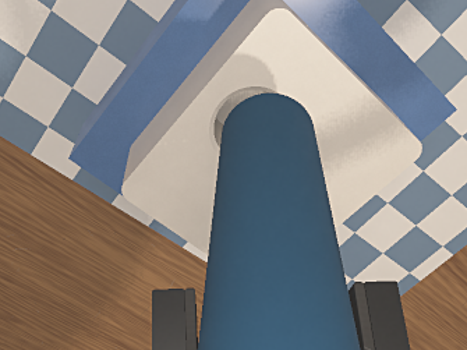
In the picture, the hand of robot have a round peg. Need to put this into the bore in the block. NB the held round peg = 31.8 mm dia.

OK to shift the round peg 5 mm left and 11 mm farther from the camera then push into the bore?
No. Swing the round peg's back end 6 degrees right, pivoting on its tip. Then make that move, and guide it straight in.
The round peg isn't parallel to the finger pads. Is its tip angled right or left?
Right
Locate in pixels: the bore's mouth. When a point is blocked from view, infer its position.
x=252, y=129
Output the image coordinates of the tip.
x=267, y=137
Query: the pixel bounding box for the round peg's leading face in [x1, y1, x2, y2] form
[221, 93, 314, 177]
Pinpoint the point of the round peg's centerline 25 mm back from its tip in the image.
x=269, y=173
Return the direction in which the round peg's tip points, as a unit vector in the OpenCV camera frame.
[0.09, -0.62, 0.78]
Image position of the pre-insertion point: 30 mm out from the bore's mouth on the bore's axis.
x=260, y=161
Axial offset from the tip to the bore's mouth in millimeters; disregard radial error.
37 mm
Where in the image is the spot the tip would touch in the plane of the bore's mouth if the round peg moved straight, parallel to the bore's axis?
x=255, y=101
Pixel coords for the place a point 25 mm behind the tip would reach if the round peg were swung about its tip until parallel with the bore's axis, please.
x=277, y=170
